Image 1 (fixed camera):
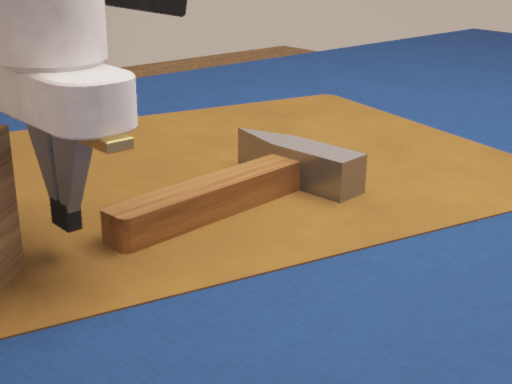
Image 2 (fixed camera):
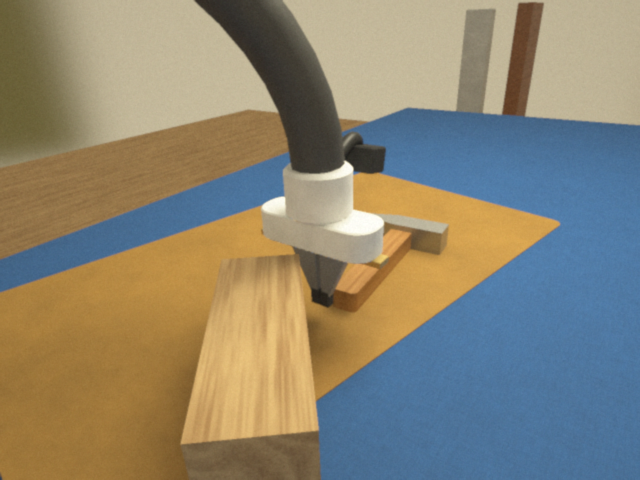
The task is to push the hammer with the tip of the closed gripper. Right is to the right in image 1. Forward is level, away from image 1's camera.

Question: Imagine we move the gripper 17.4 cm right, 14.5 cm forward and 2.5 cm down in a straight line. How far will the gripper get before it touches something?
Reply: About 1.8 cm
